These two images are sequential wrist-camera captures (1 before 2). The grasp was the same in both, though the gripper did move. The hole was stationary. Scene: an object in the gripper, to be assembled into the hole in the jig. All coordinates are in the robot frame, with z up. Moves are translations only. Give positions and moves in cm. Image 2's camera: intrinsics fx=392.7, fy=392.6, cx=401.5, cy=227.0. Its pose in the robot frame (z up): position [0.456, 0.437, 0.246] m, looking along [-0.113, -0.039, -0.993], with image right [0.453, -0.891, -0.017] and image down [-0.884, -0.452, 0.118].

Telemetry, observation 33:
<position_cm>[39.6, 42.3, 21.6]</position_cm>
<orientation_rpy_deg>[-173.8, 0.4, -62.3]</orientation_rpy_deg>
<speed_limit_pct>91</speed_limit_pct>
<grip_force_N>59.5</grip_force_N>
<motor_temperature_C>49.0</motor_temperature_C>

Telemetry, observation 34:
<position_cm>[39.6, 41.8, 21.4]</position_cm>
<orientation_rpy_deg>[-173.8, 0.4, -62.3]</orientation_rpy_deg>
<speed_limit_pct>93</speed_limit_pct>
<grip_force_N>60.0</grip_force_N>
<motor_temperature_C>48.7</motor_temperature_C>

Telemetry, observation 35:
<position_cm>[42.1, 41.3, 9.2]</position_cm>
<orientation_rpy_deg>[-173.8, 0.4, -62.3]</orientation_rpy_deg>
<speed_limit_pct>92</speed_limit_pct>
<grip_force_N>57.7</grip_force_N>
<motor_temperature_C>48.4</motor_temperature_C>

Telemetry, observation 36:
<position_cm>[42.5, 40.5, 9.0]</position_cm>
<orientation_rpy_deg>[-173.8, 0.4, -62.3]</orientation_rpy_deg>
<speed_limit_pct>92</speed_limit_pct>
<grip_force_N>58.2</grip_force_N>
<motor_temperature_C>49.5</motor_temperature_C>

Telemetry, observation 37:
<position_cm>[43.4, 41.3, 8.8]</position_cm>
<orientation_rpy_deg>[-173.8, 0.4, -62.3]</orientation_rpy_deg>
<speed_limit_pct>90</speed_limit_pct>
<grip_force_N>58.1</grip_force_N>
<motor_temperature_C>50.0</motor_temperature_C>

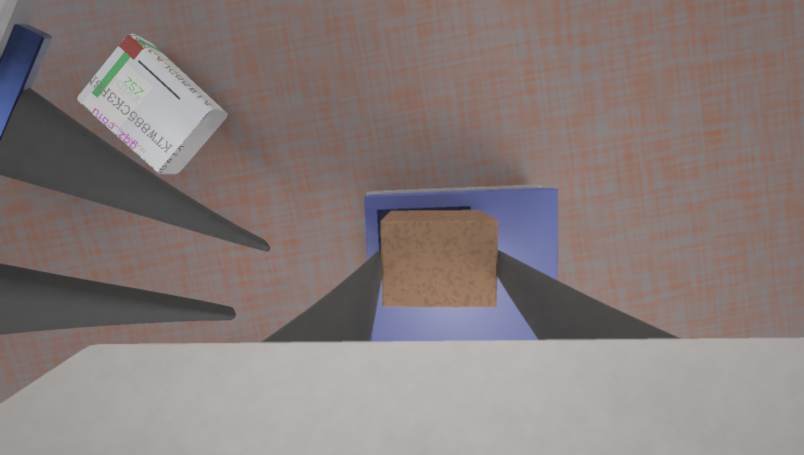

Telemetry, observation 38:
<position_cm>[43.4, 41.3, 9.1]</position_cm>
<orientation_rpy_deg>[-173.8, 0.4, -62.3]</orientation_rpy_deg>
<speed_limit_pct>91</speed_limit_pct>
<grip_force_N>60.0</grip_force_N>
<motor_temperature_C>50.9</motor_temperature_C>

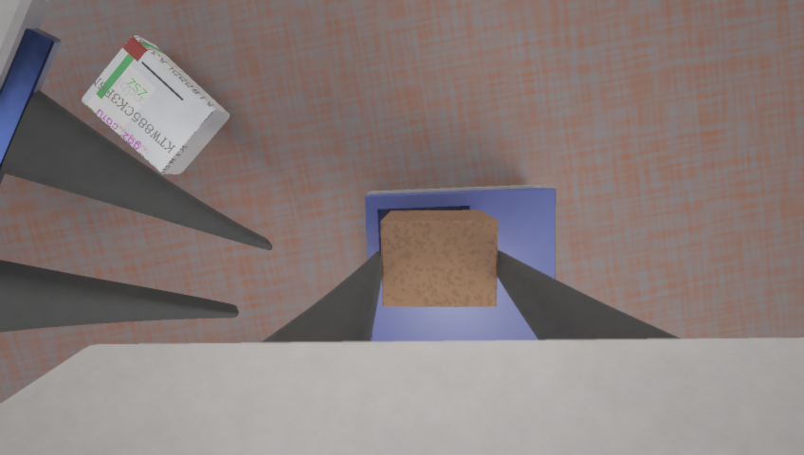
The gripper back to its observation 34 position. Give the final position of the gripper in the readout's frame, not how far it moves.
[39.6, 41.8, 21.4]

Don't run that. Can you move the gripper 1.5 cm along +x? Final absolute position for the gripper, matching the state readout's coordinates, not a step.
[44.9, 41.3, 9.1]
